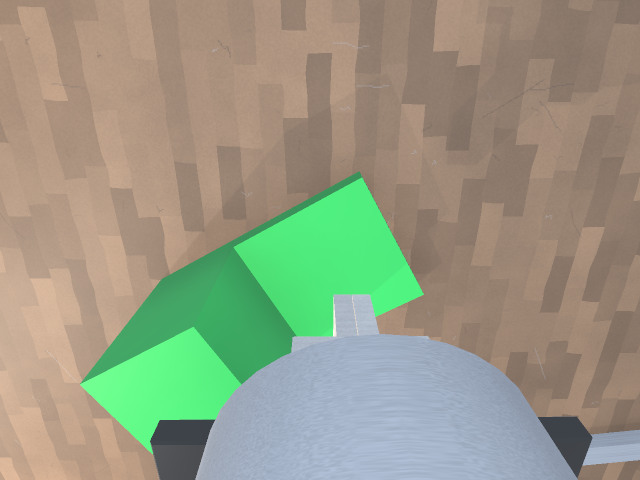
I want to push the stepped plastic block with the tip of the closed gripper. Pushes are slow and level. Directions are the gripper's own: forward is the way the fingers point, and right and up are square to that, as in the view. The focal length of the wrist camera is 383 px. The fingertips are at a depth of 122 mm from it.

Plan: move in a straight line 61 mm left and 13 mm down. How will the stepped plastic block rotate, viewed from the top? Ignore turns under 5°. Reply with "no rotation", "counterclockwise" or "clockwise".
counterclockwise

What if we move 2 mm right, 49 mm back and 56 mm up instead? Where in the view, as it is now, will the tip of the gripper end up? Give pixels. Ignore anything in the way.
(399, 190)

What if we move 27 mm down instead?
(348, 384)

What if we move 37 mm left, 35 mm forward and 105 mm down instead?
(267, 453)

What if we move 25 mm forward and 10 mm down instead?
(345, 303)

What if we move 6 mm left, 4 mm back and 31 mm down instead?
(330, 403)

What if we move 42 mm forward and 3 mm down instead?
(342, 268)

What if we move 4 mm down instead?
(350, 329)
